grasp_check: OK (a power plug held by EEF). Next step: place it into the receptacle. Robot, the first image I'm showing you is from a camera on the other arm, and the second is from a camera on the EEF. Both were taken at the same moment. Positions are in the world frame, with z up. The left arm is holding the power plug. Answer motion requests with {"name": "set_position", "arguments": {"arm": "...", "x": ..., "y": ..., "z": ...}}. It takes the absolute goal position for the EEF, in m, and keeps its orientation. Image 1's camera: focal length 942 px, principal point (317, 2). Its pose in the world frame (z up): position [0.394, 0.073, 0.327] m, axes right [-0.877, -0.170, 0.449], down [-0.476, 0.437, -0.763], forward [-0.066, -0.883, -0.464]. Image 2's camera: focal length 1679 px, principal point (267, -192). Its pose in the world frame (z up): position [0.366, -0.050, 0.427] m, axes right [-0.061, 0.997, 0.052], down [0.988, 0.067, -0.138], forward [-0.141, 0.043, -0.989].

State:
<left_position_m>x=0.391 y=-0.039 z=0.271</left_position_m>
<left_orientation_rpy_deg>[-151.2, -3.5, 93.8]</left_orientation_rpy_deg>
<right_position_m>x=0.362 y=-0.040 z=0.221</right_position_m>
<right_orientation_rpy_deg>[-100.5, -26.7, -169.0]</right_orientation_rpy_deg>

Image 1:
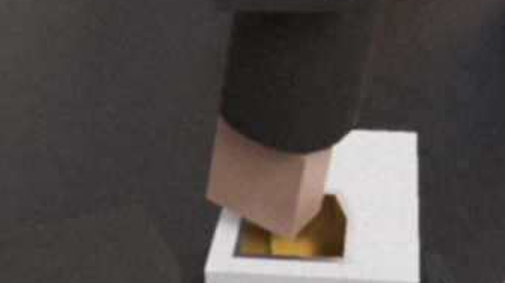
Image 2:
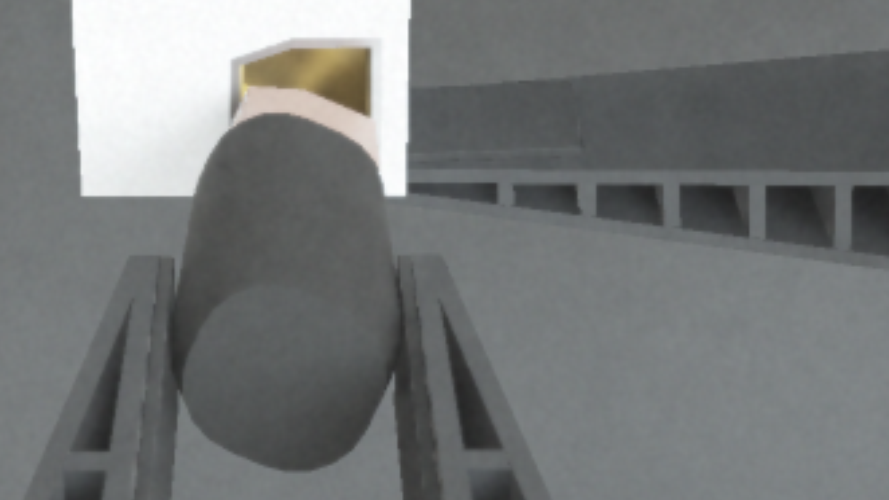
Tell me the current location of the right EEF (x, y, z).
x=0.362 y=-0.040 z=0.221

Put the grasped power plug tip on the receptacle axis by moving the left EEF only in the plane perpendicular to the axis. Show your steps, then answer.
Now at x=0.391 y=-0.039 z=0.271
Move by x=-0.004 y=0.002 z=0.002
x: 0.391 - 0.004 = 0.387
y: -0.039 + 0.002 = -0.037
z: 0.271 + 0.002 = 0.273
=> {"name": "set_position", "arguments": {"arm": "left", "x": 0.387, "y": -0.037, "z": 0.273}}
